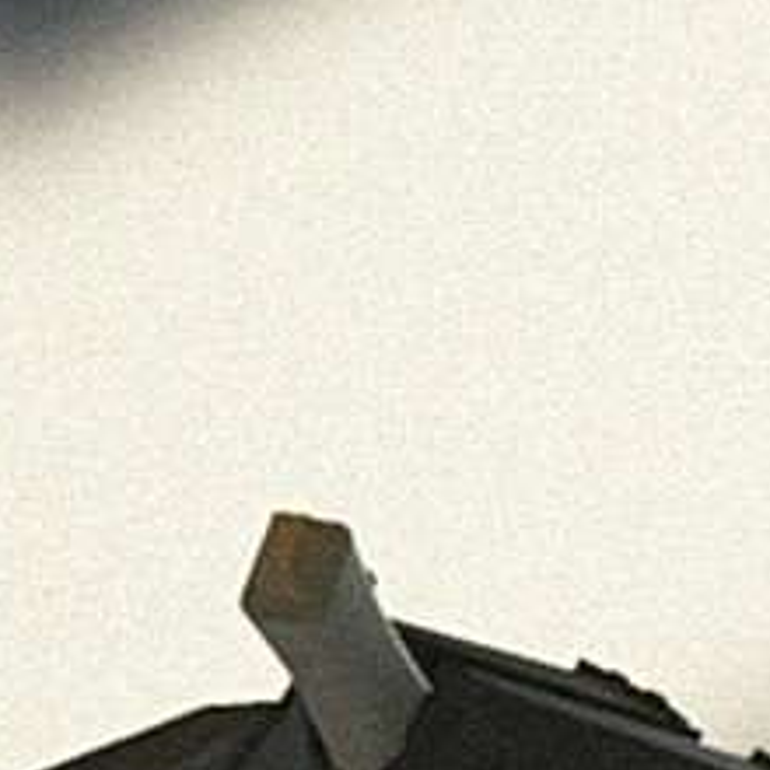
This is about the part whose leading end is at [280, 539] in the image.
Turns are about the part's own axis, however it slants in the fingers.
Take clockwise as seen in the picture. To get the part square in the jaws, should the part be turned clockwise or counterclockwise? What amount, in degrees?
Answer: 22° clockwise
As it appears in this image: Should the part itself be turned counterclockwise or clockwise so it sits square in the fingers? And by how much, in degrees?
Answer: 22° clockwise
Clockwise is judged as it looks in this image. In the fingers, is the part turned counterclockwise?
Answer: yes
